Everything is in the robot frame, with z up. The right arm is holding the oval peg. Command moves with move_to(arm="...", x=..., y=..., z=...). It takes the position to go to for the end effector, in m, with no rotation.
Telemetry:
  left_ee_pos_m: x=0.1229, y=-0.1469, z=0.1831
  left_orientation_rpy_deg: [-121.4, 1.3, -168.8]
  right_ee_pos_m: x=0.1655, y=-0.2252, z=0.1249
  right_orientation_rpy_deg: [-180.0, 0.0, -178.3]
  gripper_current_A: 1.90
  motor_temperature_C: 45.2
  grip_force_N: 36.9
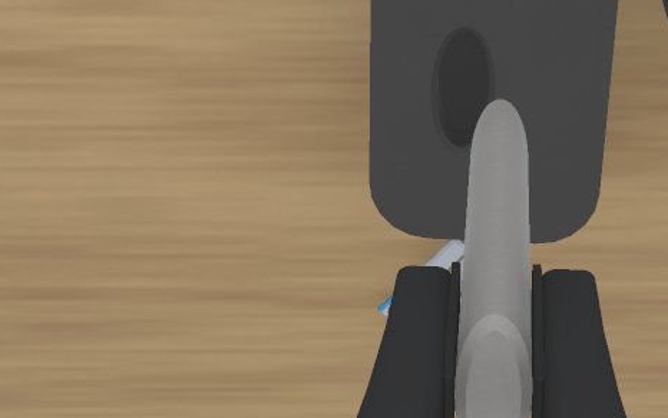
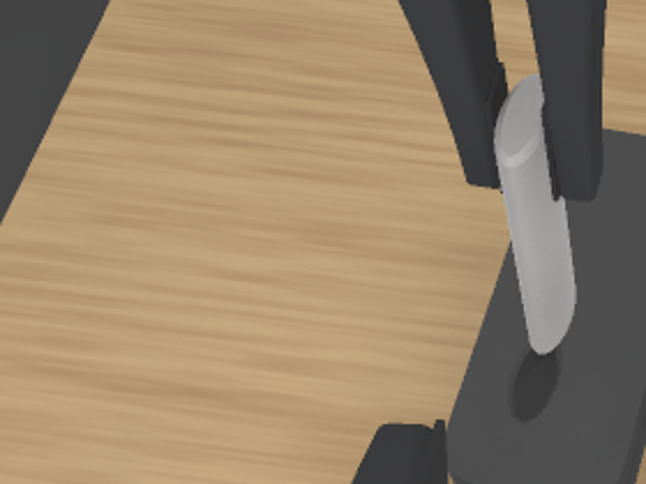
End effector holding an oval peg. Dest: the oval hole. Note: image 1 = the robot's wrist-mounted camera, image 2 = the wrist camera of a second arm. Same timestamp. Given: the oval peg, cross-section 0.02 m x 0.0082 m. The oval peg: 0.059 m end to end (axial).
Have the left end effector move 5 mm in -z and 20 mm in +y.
move_to(arm="left", x=0.1229, y=-0.1269, z=0.1781)
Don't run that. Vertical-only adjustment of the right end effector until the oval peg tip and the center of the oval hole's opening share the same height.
move_to(arm="right", x=0.1655, y=-0.2252, z=0.0993)
